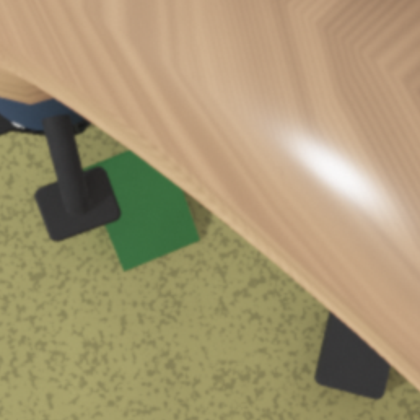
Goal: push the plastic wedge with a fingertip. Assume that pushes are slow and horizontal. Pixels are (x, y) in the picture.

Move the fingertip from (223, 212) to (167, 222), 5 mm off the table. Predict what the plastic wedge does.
It slides, and turns clockwise by about 20° (seen from above).
